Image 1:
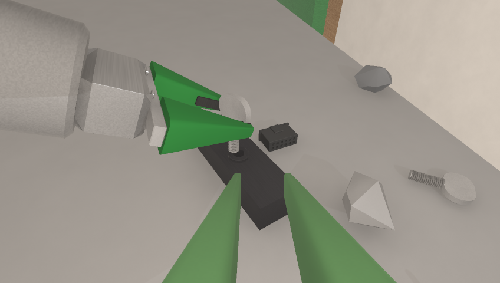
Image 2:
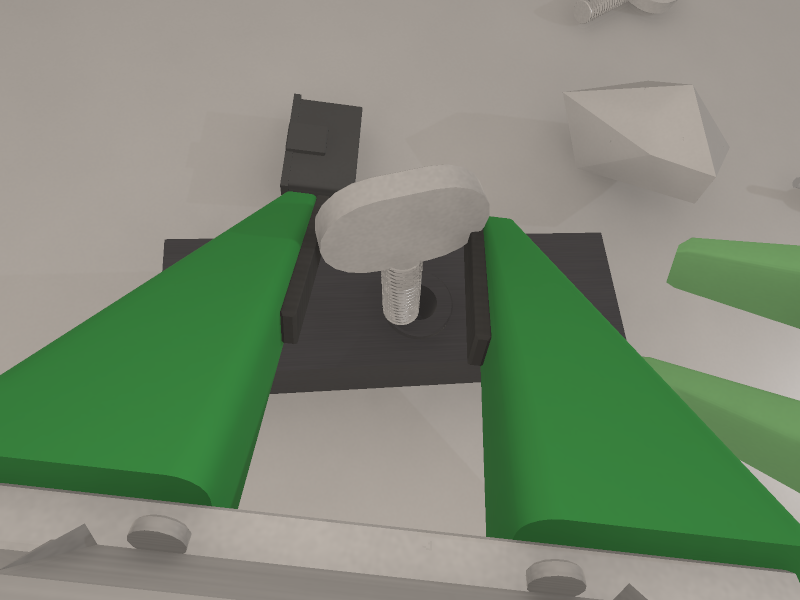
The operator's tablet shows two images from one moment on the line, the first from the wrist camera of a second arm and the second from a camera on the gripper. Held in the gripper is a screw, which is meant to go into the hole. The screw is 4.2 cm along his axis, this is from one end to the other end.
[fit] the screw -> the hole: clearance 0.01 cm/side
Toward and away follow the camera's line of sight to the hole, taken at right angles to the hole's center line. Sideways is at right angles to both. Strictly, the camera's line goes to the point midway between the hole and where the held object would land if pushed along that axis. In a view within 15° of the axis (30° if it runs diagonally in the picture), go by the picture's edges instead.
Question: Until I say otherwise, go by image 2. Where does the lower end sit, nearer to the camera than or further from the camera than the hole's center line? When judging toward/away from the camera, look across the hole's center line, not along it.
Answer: Nearer

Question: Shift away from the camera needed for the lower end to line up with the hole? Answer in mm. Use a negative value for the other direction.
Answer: 3.4

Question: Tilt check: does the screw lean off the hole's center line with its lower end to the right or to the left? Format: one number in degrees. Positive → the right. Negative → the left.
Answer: 8.7

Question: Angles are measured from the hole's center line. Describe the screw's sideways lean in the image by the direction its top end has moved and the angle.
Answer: Left, 8.7°

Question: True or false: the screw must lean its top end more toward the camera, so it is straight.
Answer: True

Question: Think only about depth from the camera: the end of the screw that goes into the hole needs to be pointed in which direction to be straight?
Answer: Away from the camera
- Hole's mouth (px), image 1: (238,153)
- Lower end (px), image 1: (233,150)
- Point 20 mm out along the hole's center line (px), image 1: (238,131)
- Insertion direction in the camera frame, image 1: [-0.01, 0.78, 0.63]
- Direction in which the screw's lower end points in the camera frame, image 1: [-0.05, 0.87, 0.50]
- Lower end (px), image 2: (400,309)
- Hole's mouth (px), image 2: (418,302)
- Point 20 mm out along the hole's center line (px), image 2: (435,263)
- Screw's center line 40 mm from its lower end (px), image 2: (403,192)
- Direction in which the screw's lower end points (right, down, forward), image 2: [-0.01, 0.46, 0.89]
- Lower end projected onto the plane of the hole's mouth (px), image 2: (400,310)
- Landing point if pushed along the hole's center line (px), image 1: (233,150)

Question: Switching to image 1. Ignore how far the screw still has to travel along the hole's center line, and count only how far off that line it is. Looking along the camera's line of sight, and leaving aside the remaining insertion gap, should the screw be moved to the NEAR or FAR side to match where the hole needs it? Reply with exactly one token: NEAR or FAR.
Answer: NEAR

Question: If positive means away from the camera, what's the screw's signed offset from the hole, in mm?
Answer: +2.7 mm
